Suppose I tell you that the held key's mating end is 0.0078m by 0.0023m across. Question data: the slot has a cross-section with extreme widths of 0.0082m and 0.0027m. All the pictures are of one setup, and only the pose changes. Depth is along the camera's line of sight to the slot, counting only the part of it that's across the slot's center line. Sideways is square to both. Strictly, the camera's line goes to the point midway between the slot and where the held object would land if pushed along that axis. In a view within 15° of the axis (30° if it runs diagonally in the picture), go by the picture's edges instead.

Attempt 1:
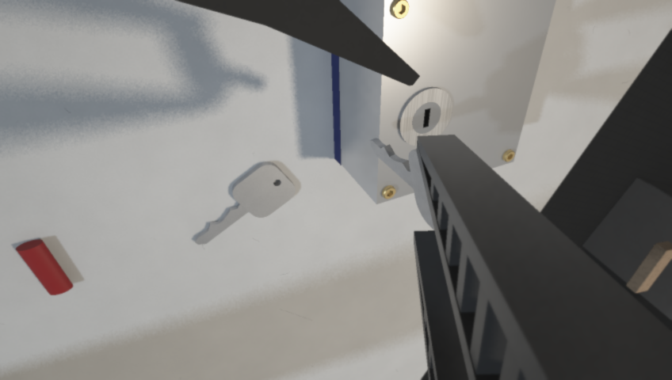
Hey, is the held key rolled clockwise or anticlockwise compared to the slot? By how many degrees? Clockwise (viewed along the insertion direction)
11 degrees anticlockwise
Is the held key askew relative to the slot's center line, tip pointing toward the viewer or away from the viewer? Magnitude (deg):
7 degrees away
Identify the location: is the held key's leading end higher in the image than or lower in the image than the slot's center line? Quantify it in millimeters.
19.5 mm lower
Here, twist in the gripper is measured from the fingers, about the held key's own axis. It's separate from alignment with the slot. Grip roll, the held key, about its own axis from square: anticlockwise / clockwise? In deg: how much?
11 degrees anticlockwise
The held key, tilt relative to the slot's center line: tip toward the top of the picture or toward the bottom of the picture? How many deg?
2 degrees down
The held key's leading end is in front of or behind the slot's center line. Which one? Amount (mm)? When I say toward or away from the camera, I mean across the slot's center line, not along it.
22.0 mm in front

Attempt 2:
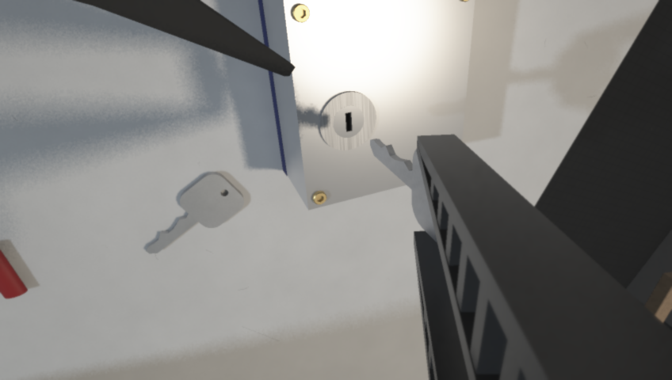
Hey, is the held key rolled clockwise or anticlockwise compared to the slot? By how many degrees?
0 degrees
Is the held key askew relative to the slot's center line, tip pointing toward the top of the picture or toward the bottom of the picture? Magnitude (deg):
0 degrees
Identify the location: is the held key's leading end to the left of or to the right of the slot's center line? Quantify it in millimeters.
0.0 mm
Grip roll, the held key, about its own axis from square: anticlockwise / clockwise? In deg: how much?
0 degrees
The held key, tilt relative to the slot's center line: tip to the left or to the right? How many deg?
0 degrees
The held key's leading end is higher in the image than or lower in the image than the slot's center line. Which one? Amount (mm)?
0.2 mm higher

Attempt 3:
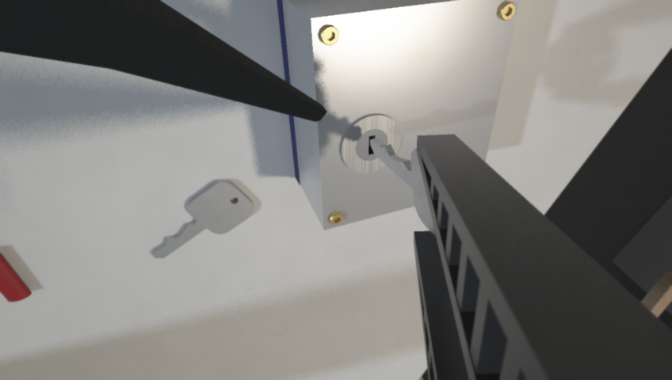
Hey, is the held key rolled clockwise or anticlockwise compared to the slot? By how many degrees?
6 degrees anticlockwise
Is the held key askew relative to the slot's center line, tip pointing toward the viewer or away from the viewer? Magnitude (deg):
4 degrees away
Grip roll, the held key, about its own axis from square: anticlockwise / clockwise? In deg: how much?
6 degrees anticlockwise
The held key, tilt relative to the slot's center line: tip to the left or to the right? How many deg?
4 degrees left
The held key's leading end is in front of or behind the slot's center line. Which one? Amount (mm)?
6.1 mm in front

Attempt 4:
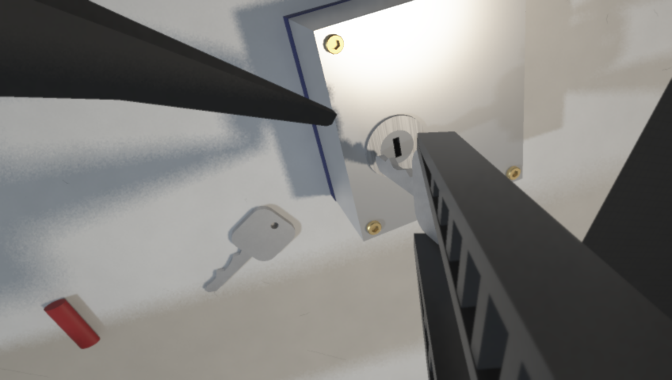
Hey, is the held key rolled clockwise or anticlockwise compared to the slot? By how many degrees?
9 degrees clockwise
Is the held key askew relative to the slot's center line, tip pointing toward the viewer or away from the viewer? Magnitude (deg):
6 degrees away
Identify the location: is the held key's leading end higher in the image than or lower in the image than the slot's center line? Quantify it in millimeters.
7.8 mm lower
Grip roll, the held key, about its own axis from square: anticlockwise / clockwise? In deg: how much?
0 degrees
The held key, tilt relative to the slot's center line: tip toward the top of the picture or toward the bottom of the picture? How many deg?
5 degrees down
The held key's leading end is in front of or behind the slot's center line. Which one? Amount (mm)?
4.2 mm in front

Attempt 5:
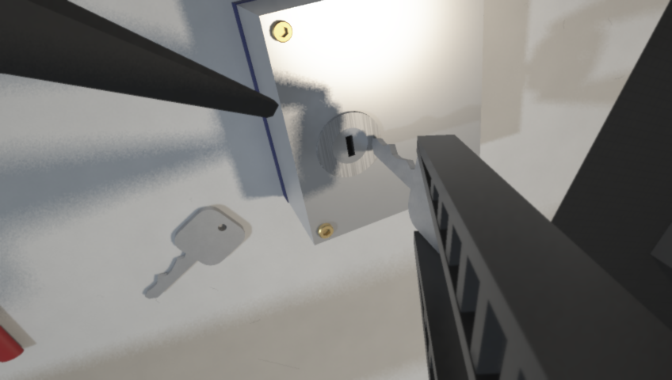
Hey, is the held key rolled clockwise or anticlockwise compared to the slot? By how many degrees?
16 degrees clockwise
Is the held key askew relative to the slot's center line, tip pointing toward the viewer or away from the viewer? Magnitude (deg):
1 degree away
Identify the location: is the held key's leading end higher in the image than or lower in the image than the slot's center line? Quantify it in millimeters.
7.1 mm higher
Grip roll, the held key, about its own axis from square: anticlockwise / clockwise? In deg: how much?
10 degrees clockwise
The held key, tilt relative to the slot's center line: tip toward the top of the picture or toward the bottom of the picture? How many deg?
2 degrees up
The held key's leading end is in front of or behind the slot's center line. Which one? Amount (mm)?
6.5 mm behind

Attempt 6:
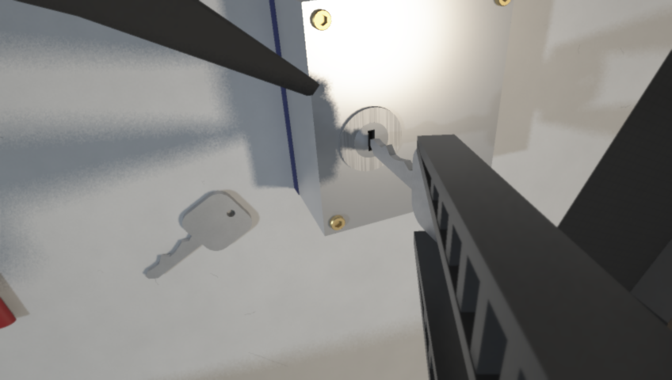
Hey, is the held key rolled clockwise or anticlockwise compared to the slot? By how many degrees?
0 degrees
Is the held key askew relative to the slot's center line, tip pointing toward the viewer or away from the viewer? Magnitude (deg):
0 degrees
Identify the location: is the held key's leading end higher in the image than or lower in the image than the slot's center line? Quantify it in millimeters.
0.0 mm
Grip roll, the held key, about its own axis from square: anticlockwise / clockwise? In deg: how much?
0 degrees
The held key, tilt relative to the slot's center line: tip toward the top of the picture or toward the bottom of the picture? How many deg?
0 degrees
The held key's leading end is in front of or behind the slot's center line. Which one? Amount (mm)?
0.0 mm

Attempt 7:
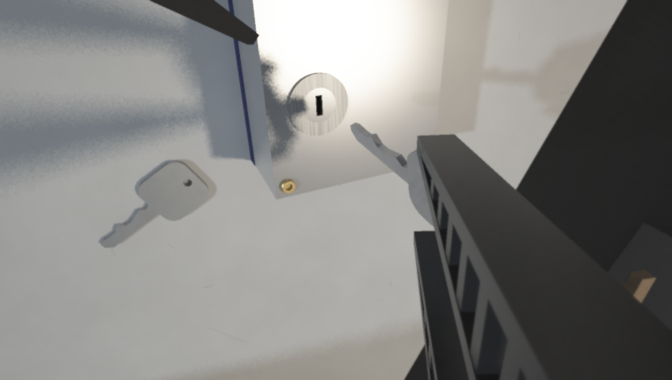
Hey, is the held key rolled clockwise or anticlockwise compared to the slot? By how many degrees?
16 degrees anticlockwise
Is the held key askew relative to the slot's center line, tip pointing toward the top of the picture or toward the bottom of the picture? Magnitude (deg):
10 degrees up
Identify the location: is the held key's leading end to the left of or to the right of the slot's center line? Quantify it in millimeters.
3.1 mm right
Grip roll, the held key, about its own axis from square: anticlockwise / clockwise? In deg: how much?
14 degrees anticlockwise
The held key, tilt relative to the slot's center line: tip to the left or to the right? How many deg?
10 degrees left
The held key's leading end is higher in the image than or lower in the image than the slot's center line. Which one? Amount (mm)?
0.7 mm lower

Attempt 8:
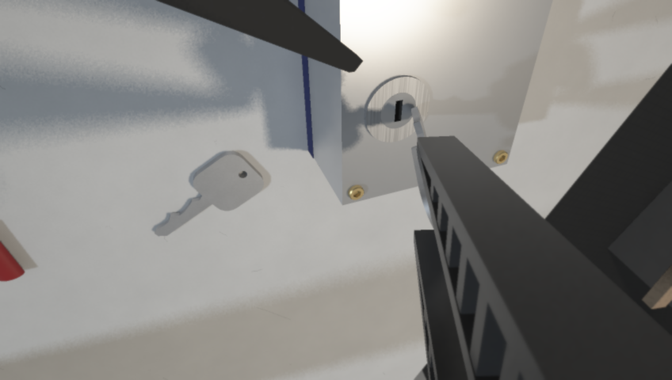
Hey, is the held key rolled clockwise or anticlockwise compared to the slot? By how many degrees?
26 degrees anticlockwise
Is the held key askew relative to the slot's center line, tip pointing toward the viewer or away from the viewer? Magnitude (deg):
11 degrees away
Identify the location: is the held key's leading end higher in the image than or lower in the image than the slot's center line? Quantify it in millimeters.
4.1 mm higher
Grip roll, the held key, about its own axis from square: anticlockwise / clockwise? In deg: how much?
22 degrees anticlockwise
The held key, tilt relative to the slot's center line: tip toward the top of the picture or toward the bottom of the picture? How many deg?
19 degrees up
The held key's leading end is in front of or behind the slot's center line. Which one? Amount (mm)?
4.3 mm behind
